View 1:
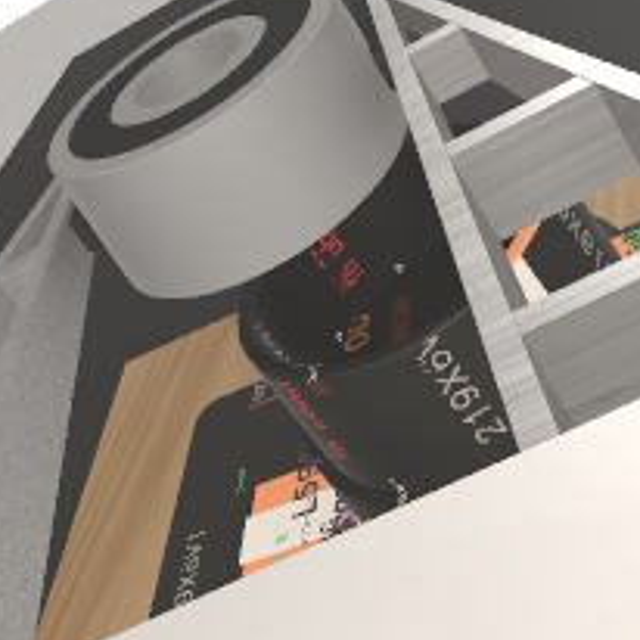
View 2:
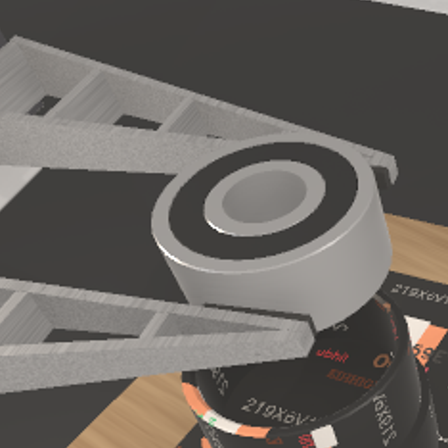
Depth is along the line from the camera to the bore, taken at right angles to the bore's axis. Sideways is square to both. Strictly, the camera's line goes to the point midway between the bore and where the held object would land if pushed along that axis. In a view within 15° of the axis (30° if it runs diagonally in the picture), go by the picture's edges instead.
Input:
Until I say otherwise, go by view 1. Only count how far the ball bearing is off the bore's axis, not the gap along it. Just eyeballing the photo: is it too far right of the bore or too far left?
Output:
It's too far left.

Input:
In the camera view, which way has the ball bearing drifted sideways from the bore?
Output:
To the left

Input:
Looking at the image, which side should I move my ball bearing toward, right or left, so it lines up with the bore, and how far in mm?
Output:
Right, 8.5 mm

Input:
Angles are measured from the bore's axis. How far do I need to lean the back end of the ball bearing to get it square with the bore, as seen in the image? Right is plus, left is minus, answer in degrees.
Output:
-3.8°

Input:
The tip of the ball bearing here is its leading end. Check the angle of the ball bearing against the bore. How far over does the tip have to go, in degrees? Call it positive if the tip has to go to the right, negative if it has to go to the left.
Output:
+3.8°

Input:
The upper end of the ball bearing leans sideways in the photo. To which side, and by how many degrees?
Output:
Right, 3.8°
